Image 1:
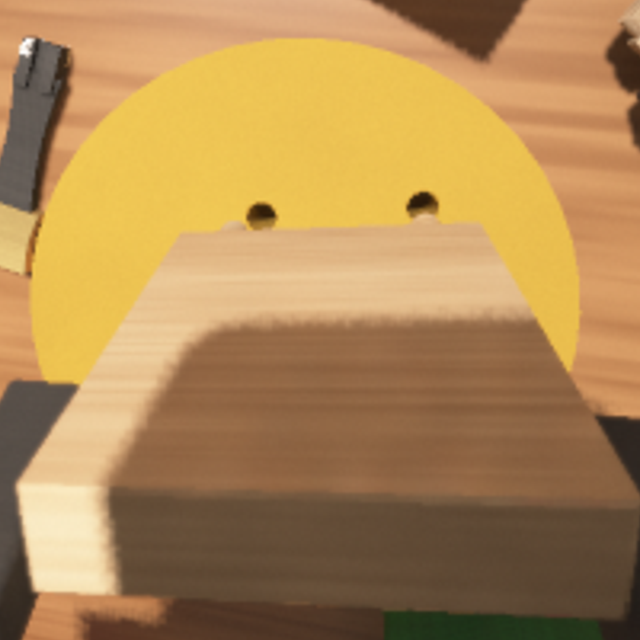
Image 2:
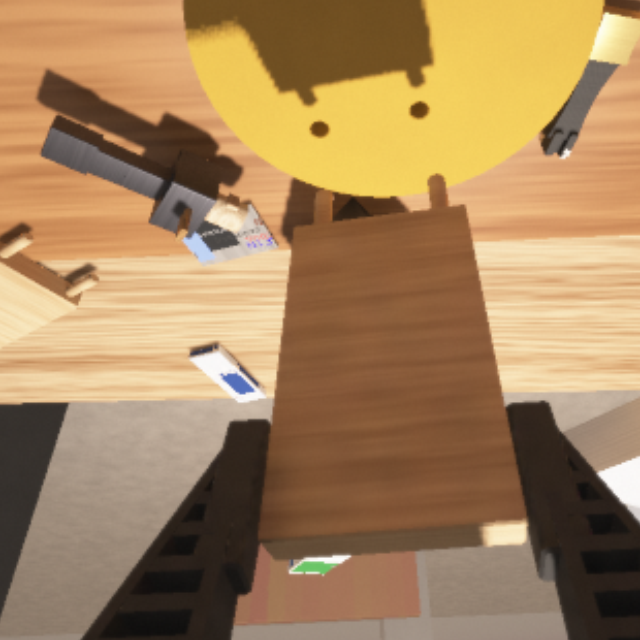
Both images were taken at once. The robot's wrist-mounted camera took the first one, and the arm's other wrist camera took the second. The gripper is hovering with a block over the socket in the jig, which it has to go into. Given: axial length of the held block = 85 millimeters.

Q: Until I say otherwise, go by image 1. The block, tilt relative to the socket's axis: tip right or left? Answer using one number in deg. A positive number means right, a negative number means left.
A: -1

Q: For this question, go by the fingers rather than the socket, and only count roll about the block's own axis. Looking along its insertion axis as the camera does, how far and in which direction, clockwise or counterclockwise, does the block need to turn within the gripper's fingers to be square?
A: It needs to turn 4° clockwise in the fingers.

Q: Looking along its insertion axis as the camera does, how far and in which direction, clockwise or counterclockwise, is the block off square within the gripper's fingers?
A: It's 4° counterclockwise off square in the fingers.

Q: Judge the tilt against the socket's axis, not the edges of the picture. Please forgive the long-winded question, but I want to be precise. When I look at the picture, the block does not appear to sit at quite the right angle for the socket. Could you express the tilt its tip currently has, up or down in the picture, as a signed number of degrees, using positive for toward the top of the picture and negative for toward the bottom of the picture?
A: +4°

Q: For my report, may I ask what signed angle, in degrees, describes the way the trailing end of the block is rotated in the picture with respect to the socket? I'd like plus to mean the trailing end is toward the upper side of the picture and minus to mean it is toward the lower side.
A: -4°

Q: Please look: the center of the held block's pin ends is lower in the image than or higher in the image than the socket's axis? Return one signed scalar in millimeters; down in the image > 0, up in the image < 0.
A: -2

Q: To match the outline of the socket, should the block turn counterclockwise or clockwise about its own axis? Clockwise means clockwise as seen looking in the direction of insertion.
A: Counterclockwise

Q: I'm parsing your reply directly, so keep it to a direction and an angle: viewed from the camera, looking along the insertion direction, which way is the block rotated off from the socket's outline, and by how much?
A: clockwise 2°
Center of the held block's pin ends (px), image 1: (327, 230)
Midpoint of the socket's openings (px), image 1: (340, 213)
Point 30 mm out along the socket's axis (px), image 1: (335, 246)
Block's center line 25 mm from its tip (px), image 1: (324, 279)
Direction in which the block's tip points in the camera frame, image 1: [0.18, -0.37, 0.91]
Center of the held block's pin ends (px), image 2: (379, 187)
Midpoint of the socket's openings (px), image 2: (368, 120)
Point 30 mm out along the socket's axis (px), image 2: (374, 193)
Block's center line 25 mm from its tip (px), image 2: (382, 258)
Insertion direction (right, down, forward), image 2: [-0.05, -0.76, 0.65]
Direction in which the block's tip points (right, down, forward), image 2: [-0.01, -0.72, 0.70]
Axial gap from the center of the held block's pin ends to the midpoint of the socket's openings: 26 mm
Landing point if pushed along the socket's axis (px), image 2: (374, 124)
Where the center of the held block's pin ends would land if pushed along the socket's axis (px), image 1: (333, 203)
